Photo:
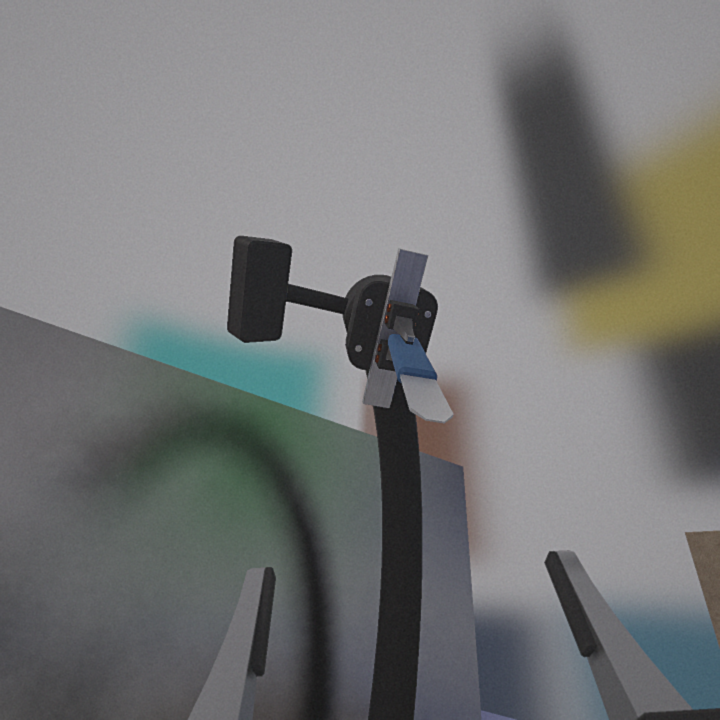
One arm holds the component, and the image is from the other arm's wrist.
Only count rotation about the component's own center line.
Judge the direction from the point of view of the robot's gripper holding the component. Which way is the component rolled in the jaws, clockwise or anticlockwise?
clockwise
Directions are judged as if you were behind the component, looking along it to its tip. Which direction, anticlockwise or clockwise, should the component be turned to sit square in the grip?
anticlockwise
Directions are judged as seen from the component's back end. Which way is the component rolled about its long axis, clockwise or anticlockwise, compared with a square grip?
clockwise
